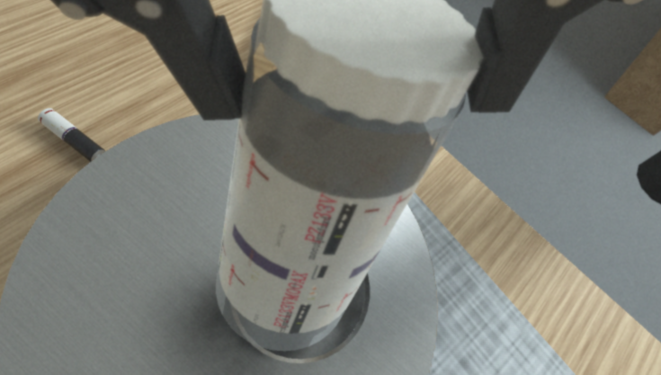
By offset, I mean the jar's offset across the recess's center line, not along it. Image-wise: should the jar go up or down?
Up

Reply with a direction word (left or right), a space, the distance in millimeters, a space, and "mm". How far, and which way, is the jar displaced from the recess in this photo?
left 10.2 mm

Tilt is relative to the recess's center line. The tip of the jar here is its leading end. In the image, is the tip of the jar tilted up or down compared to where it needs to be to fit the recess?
down

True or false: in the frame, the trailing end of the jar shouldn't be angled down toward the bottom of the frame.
False

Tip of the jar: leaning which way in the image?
Left

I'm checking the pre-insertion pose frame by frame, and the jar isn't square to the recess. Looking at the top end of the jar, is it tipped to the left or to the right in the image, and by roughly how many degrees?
To the right, about 4°

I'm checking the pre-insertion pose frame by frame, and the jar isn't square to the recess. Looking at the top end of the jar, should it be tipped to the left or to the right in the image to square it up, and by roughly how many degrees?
To the left, about 4°
